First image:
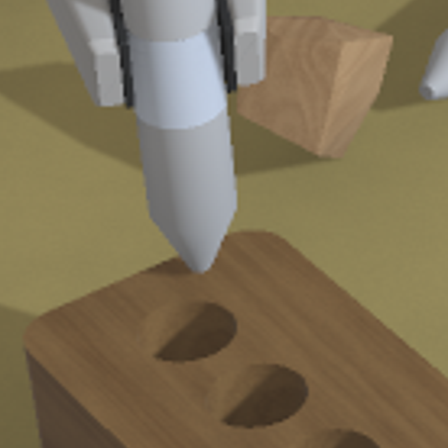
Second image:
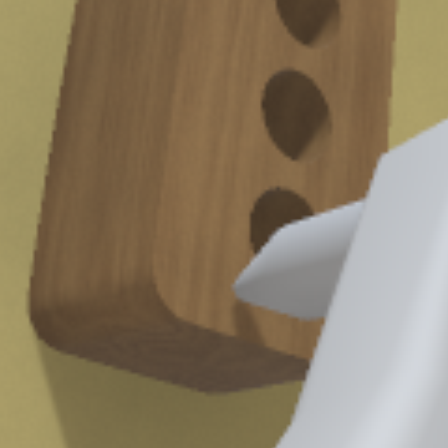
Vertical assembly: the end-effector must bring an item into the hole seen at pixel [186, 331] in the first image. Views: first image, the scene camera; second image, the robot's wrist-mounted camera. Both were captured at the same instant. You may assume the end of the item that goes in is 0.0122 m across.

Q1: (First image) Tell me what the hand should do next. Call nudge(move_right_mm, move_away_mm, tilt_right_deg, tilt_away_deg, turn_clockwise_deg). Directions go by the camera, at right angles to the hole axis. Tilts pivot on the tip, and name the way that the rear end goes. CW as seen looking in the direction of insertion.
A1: nudge(-3.0, -12.8, 0, 2, 0)
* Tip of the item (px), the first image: (200, 265)
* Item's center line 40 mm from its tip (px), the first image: (172, 40)
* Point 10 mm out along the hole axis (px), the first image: (179, 274)
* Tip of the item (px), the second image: (242, 289)
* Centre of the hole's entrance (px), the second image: (286, 236)
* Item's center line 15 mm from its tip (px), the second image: (325, 265)
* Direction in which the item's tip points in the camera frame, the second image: [-0.79, 0.23, 0.56]
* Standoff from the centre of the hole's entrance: 0.0016 m
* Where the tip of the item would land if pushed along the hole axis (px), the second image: (234, 291)
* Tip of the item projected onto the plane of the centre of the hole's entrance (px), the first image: (201, 274)
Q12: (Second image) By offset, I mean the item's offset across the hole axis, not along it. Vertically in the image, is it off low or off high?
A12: Low
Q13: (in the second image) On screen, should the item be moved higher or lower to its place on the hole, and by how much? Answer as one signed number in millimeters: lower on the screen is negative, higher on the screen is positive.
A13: +5.3 mm
